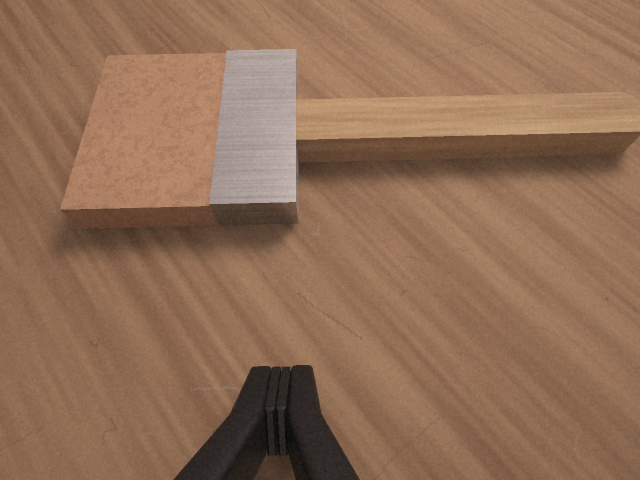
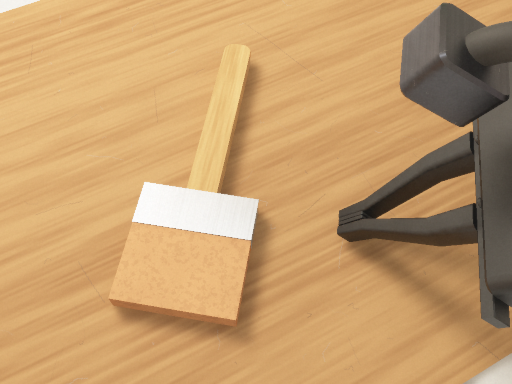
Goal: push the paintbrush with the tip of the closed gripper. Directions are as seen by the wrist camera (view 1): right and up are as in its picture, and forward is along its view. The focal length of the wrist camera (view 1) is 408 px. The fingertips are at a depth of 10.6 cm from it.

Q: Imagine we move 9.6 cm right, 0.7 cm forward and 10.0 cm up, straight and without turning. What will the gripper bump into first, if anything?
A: Nothing
